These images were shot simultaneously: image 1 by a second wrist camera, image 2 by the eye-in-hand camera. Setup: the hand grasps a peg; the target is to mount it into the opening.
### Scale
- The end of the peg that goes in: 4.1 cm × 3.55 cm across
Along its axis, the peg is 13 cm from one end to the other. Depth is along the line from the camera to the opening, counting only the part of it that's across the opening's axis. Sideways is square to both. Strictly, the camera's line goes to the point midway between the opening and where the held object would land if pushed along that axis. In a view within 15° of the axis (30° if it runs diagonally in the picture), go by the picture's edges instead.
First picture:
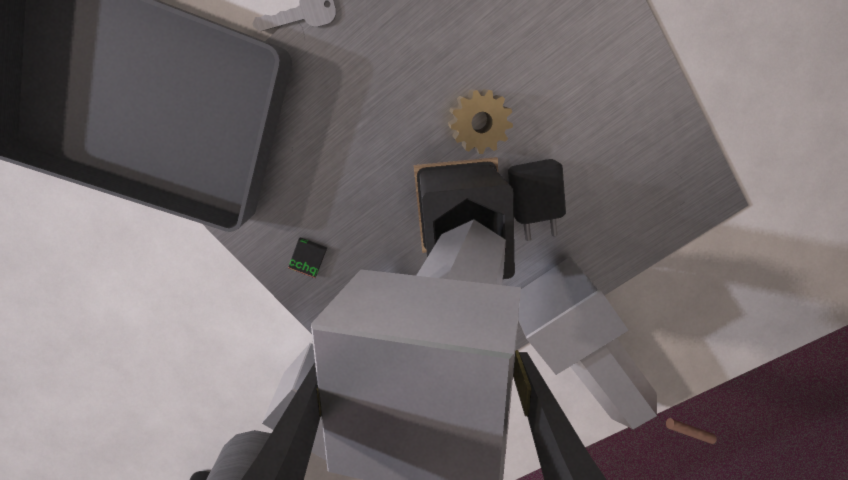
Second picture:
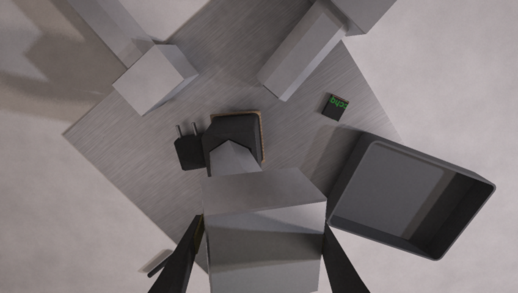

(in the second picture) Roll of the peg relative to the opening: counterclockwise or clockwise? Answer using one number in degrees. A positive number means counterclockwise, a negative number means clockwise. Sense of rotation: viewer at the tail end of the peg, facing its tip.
-5

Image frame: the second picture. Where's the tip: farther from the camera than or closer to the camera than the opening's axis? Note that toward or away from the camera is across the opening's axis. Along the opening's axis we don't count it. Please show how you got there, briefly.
The second picture: tip at [229, 160], opening at [231, 161]
The first picture: tip at [472, 253], opening at [469, 237]
Let g be the gap along the axis, d the offset away from the second picture's camera, and s the offset to the right in the second picture
s ≈ -2.1 mm
In the second picture it looks 0.0 mm out along the axis: 0.42 g + 0.91 d + 0.01 s = 0.0
In the first picture it looks 9.0 mm out along the axis: 0.36 g - 0.72 d - 0.59 s = 9.0
Solving: g = 11.2 mm, d = -5.2 mm
=> closer

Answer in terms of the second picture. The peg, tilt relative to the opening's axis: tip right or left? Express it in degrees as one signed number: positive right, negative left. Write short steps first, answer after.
Tip at [229, 160]
50 mm back along its center line: [239, 184]
If it were straight, that would be at [220, 187]
The difference has a component of 16.9 px right
At about 1.33 px/mm, that's 16.9 / 1.33 = 12.7 mm
Its tail end leans asin(12.7 / 50) = 15° that way, so its tip points left
=> -15

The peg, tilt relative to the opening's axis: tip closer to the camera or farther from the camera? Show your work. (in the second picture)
Tip at [229, 160]
50 mm back along its center line: [239, 184]
If it were straight, that would be at [220, 187]
The difference has a component of 6.2 px closer to the camera
At about 1.17 px/mm, that's 6.2 / 1.17 = 5.3 mm
Its tail end leans asin(5.3 / 50) = 6° that way, so its tip points farther from the camera
=> farther

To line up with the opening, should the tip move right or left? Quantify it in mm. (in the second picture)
right, 2.1 mm

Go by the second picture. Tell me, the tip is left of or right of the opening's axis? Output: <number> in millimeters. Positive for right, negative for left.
-2.1

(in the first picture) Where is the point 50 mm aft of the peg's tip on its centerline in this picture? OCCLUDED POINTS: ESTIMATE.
[456, 295]

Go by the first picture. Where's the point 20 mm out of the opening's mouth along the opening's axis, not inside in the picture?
[474, 250]

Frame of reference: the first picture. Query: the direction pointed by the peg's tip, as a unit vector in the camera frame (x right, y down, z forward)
[0.25, -0.36, 0.90]

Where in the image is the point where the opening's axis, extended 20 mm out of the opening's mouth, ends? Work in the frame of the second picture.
[228, 170]

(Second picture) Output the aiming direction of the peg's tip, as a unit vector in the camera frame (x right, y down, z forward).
[-0.25, -0.32, 0.91]

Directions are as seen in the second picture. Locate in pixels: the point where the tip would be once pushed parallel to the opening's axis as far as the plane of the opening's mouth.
[230, 155]

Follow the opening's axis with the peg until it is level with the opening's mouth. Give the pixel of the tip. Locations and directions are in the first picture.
[470, 246]

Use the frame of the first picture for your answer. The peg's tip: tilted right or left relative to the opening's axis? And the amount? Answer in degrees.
right, 15°

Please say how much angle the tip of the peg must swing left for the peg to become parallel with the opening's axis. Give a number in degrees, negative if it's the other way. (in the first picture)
15
